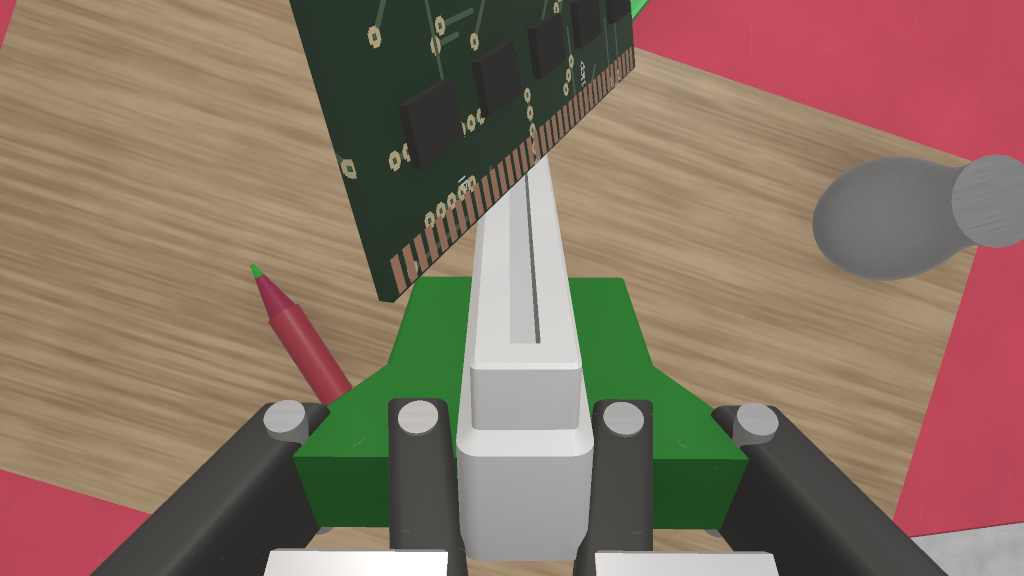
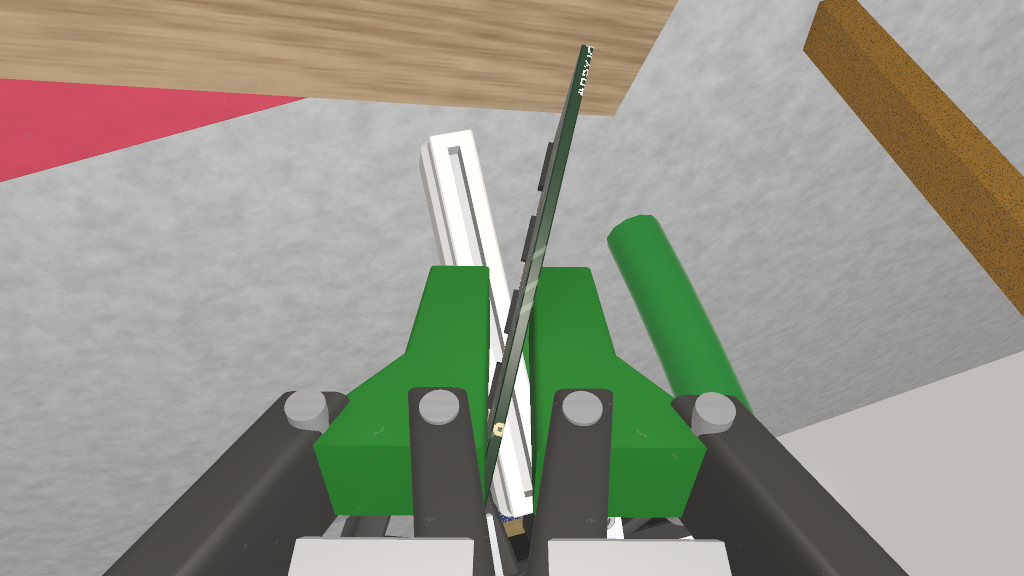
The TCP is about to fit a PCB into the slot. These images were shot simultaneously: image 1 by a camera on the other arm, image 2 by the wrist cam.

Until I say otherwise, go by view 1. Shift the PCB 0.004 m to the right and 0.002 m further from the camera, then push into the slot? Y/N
No. That move goes the wrong way. Swing the PCB's back end 9.1 degrees to the right and 3.0 degrees further from the camera, pivoting on its leading end. Roll it 25.7 degrees anticlockwise, as seen from its back end. Shift the PCB 0.004 m to the left and 0.002 m further from the camera. Then push it straight in.

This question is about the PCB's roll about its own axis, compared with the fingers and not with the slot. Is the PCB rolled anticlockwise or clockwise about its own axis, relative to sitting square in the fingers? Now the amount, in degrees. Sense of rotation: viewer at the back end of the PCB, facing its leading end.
Clockwise, 12.7 degrees

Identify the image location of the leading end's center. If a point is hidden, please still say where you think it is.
[546, 150]

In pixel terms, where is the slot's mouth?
[519, 195]

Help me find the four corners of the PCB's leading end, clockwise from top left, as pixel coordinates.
[389, 293], [623, 71], [632, 70], [403, 295]

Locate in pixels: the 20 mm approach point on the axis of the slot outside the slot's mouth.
[520, 44]

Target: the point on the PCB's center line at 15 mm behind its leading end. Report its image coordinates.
[529, 32]

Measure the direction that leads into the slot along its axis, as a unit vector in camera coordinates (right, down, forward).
[0.00, 0.89, 0.47]

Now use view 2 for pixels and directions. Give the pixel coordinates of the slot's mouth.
[491, 317]

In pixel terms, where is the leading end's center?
[514, 322]

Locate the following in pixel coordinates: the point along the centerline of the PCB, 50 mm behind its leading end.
[520, 327]

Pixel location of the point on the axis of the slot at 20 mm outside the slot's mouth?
[505, 310]

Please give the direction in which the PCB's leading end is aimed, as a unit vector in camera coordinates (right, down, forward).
[-0.01, 0.03, 1.00]

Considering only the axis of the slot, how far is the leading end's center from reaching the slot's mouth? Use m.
0.007 m

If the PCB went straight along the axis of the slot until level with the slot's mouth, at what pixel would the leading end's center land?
[509, 324]

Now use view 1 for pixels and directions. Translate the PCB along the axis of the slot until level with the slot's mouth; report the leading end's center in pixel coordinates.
[544, 200]

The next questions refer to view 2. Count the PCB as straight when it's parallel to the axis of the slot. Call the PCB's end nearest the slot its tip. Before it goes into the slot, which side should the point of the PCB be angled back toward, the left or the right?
It should be angled back toward the left.

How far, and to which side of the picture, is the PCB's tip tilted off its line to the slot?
8.3° to the right

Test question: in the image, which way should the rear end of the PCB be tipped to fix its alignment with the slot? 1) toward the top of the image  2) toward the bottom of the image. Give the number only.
1

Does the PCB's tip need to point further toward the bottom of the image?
Yes
